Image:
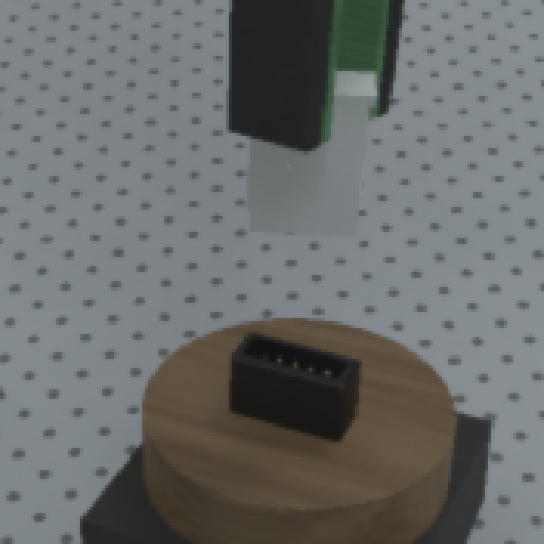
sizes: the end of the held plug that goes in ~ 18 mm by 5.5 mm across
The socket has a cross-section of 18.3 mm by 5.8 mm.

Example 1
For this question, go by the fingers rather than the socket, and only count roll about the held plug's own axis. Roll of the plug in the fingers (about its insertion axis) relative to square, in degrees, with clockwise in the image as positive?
-33°

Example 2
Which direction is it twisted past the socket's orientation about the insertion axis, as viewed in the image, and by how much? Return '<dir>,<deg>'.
counterclockwise,22

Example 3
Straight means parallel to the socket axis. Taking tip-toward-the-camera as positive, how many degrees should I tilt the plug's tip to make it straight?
10 degrees

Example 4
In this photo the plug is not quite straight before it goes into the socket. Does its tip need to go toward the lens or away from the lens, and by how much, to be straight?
Toward the lens, 10°

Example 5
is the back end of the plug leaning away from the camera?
no
